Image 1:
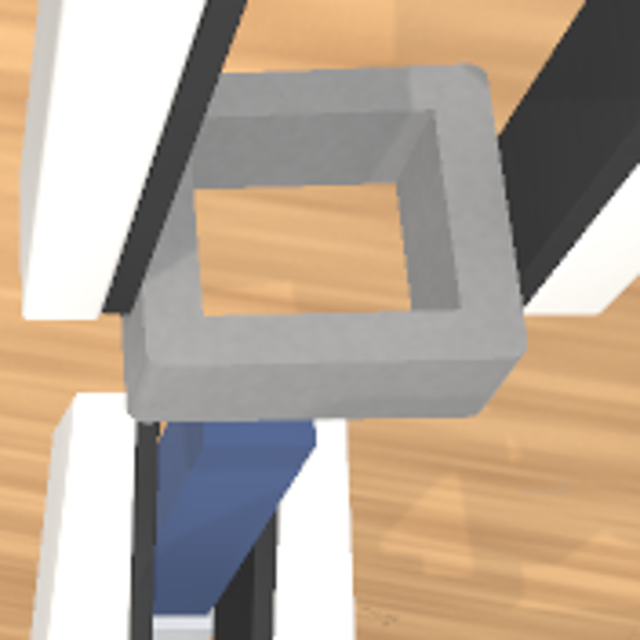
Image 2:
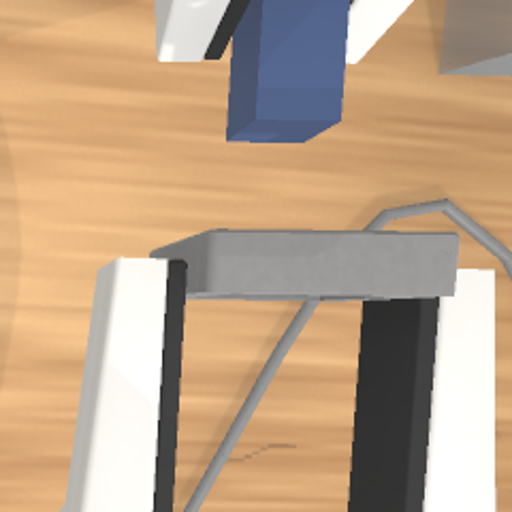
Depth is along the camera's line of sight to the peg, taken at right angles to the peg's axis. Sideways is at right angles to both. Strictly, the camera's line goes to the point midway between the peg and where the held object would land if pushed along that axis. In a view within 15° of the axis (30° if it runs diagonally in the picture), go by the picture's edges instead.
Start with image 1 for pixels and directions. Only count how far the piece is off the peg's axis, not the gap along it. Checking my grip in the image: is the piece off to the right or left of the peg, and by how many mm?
Left, 2 mm

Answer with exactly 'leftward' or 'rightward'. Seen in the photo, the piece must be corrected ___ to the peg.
rightward
